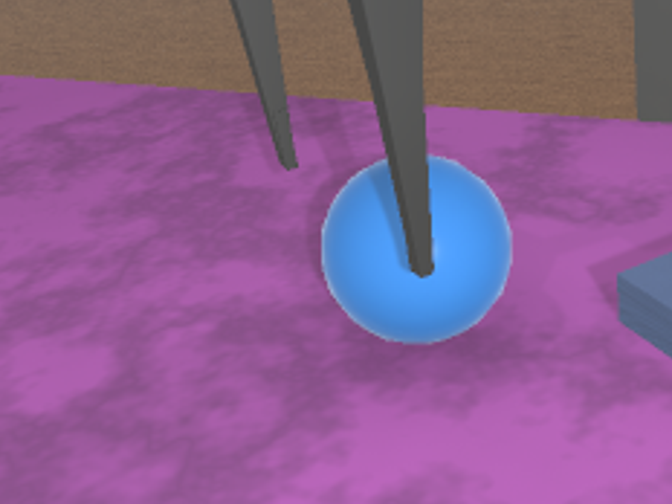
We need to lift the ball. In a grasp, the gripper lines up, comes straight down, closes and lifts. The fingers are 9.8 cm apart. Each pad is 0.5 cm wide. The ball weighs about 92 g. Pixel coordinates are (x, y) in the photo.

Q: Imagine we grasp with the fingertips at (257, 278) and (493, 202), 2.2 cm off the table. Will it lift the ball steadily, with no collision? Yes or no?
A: No
